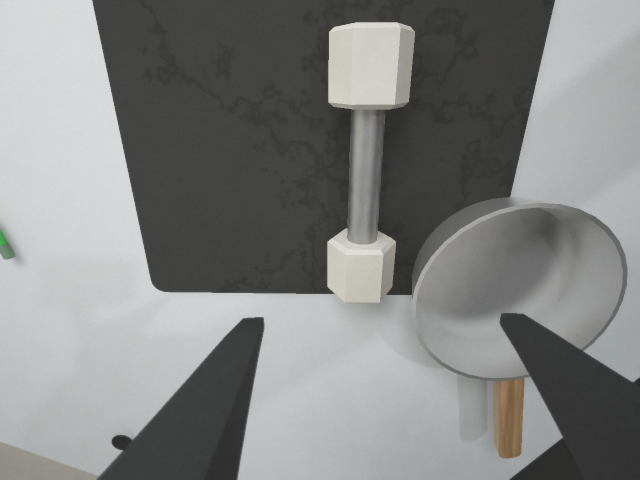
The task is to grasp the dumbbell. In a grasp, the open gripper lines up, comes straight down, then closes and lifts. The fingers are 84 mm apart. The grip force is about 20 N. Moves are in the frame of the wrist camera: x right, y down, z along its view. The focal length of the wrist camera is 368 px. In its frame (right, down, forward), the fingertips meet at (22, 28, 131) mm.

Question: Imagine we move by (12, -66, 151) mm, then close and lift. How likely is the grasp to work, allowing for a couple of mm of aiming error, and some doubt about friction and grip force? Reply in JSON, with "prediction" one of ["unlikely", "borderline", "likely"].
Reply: {"prediction": "borderline"}

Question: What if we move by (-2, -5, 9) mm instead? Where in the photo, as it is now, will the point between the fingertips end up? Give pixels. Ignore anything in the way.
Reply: (373, 302)

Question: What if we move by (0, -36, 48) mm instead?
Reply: (365, 223)

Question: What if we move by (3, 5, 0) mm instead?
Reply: (391, 333)

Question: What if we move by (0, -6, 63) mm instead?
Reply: (361, 282)

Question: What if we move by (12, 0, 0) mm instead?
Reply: (414, 319)

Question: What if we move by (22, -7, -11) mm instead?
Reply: (453, 305)

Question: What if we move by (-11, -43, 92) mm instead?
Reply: (338, 215)
